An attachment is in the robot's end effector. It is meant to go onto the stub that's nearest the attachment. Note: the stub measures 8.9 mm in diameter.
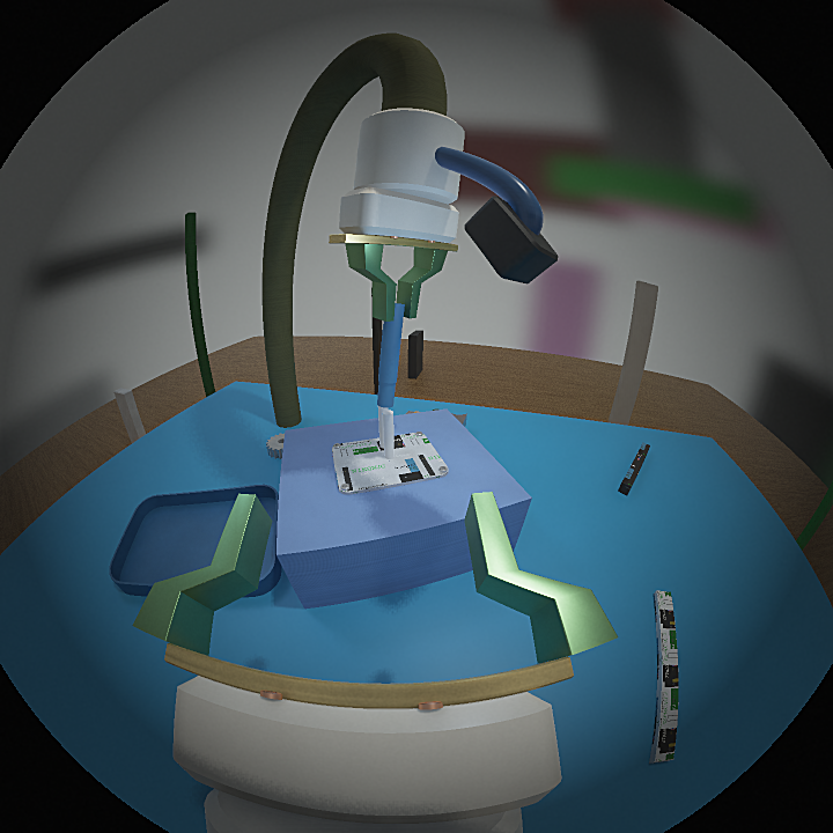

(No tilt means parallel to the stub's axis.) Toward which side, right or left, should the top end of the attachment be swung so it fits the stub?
left
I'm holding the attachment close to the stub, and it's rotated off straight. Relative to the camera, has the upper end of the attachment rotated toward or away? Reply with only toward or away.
away
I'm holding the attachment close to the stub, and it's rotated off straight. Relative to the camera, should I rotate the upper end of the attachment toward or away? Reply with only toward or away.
toward
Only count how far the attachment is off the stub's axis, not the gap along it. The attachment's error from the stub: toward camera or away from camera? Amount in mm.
Toward camera, 3.3 mm.
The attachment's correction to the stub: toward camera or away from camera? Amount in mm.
Away from camera, 3.3 mm.
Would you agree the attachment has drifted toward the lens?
Yes
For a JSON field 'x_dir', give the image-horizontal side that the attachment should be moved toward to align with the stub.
right
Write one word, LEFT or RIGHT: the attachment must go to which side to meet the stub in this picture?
RIGHT
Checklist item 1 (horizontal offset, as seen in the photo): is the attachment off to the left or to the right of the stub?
Left
